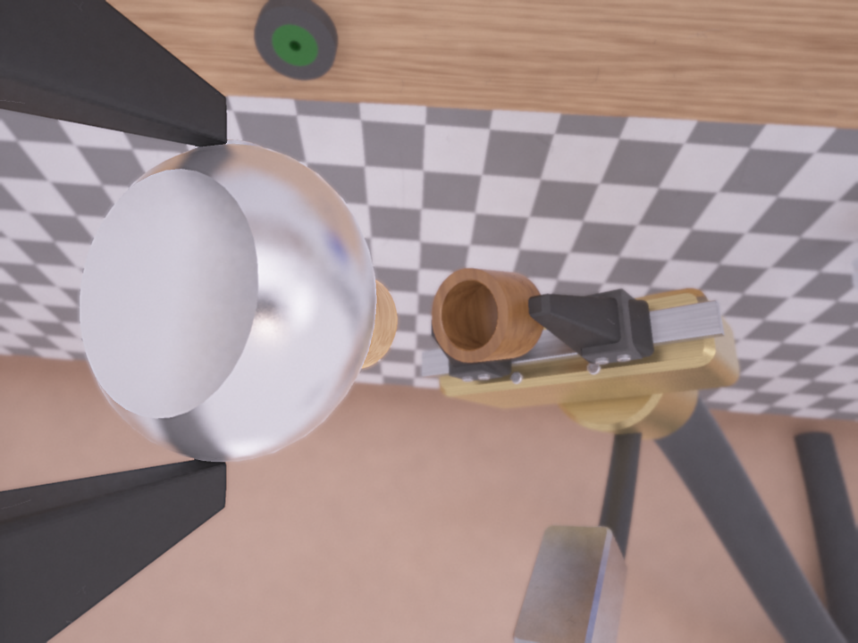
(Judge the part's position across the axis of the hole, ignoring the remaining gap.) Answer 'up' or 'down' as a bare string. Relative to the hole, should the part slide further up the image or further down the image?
up

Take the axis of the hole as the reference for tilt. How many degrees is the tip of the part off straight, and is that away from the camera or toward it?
16°, away from the camera

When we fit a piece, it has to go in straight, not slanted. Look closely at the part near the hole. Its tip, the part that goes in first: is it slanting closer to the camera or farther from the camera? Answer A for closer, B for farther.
B

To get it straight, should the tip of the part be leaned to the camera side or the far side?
Lean it 16° to the camera side.

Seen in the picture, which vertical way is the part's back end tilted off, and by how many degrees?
Up, 5°

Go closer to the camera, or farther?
Farther.
